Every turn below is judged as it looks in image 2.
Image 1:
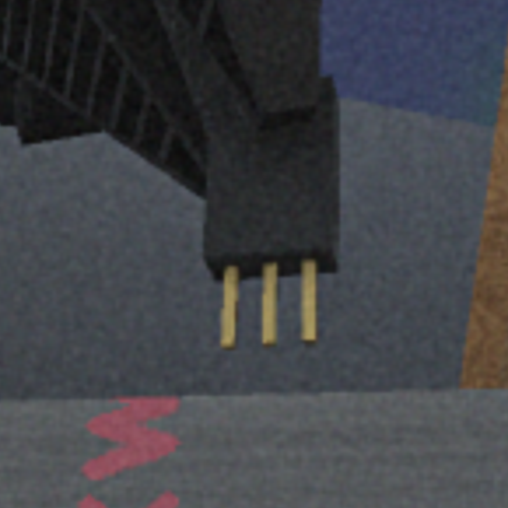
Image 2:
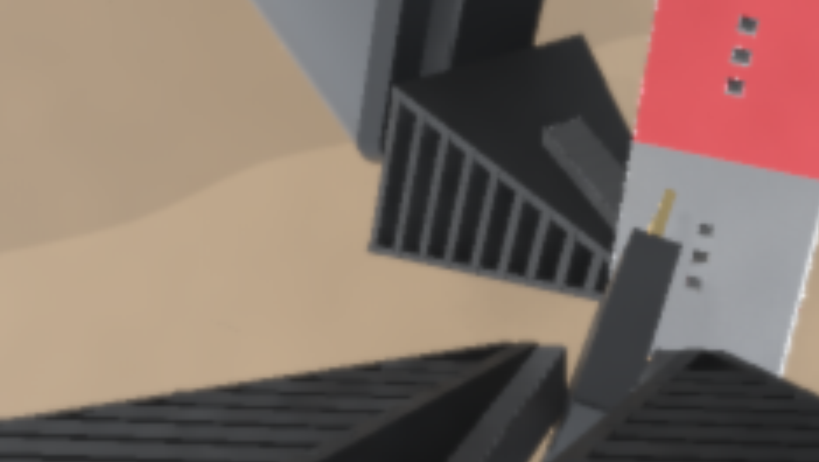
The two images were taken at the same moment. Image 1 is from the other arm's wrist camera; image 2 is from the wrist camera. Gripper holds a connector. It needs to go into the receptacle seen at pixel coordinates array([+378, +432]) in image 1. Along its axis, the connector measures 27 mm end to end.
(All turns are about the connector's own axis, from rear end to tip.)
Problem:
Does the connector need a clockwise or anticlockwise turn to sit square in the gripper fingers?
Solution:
Anticlockwise
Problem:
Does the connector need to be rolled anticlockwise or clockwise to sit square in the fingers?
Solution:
Anticlockwise
